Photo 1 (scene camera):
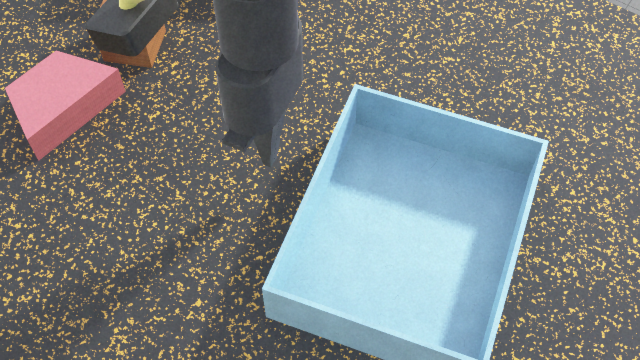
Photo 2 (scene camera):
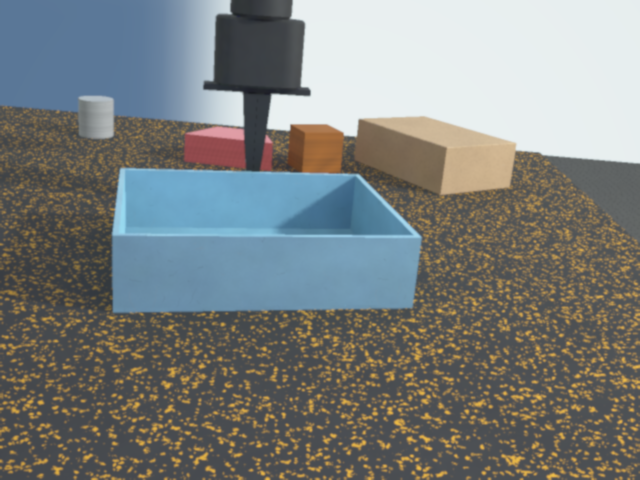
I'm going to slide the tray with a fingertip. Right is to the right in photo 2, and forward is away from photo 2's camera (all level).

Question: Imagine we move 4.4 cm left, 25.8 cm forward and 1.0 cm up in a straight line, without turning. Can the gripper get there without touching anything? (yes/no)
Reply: yes
